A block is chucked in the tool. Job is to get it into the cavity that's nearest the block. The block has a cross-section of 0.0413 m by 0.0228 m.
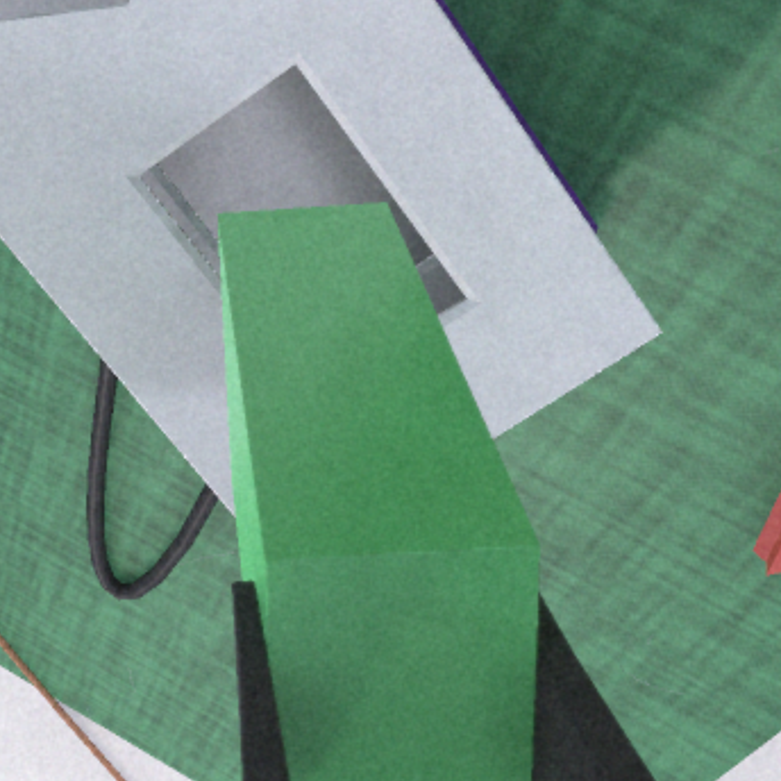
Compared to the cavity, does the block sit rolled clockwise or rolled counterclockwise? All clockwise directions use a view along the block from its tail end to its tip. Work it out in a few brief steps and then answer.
Across its tip, its midline runs from [224, 350] to [387, 340]
Matched to the cavity, that would run from [239, 389] to [374, 301]
So it's rolled about 33° clockwise
=> Clockwise
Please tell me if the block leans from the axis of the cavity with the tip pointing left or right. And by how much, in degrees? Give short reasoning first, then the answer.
Tip at [306, 345]
50 mm back along its center line: [353, 543]
If it were straight, that would be at [365, 541]
The difference has a component of 12.2 px left
At about 9.23 px/mm, that's 12.2 / 9.23 = 1.3 mm
Its tail end leans asin(1.3 / 50) = 1° that way, so its tip points right
=> 1° right
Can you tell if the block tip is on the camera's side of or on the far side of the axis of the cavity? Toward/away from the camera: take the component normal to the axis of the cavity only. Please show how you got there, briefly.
Tip at [306, 345], cavity at [306, 240]
Gap along the axis ≈ 24.4 mm
Pushed straight in, it lands at [285, 278]
Its miss has a component of 29.9 px away from the camera
Scale that way ≈ 5.97 px/mm
Offset = 29.9 / 5.97 = 5.0 mm
=> Far side
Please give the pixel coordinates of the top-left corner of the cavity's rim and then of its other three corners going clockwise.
[138, 178], [296, 65], [468, 301], [315, 401]
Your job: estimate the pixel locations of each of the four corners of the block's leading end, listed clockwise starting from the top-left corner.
[217, 212], [386, 201], [389, 470], [231, 479]
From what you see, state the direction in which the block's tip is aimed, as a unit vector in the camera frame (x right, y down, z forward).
[0.03, -0.37, 0.93]
